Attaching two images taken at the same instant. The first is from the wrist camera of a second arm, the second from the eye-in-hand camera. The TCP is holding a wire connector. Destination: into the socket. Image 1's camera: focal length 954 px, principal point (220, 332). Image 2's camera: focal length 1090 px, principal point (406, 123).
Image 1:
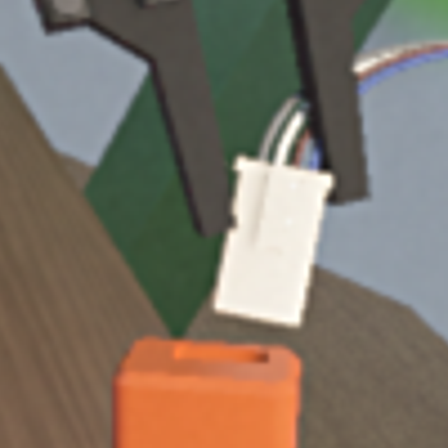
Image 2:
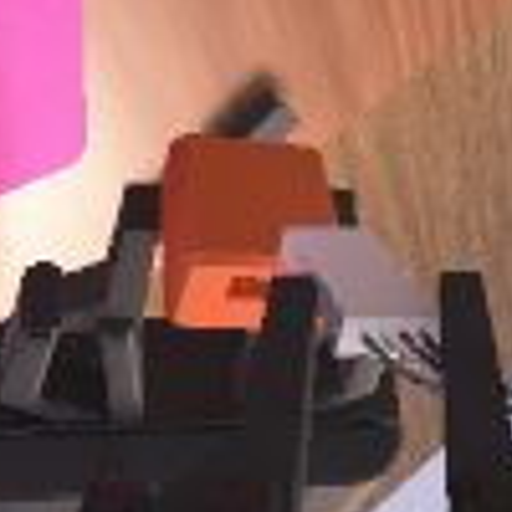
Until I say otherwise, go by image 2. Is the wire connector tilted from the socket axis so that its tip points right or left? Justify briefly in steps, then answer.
Tip at (324, 241)
20 mm back along its center line: (374, 309)
If it were straight, that would be at (346, 342)
The difference has a component of 33.2 px right
At about 6.84 px/mm, that's 33.2 / 6.84 = 4.9 mm
Its rear end leans asin(4.9 / 20) = 14° that way, so its tip points left
Answer: left
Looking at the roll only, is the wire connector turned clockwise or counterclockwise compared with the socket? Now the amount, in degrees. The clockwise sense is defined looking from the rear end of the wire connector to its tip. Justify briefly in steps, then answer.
Across its tip, its midline runs from (281, 241) to (366, 241)
Matched to the socket, that would run from (281, 242) to (366, 241)
So it's rolled about 1° clockwise
Answer: 1° clockwise
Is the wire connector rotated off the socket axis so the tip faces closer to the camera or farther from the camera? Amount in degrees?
14° farther
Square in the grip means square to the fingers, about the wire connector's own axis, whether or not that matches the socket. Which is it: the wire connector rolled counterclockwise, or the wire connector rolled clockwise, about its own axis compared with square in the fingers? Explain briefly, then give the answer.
Across its tip, its midline runs from (281, 241) to (366, 241)
Square in the fingers, that would run from (280, 252) to (367, 230)
So it's rolled about 15° clockwise
Answer: clockwise
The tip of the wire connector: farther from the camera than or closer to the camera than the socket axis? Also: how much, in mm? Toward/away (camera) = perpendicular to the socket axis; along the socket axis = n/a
11.7 mm closer
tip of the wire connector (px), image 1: (256, 317)
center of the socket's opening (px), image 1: (221, 354)
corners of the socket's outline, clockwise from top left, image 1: (178, 345), (269, 351), (267, 364), (172, 357)
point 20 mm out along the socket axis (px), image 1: (225, 234)
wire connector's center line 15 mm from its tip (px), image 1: (272, 233)
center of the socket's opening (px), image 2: (273, 290)
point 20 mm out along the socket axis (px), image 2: (289, 390)
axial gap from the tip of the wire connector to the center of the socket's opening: 1.8 mm
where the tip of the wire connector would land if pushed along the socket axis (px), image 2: (322, 233)
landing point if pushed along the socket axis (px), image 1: (255, 327)
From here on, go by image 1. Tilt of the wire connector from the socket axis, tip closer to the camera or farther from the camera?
closer
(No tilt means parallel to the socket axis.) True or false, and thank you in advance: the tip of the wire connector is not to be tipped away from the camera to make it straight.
False
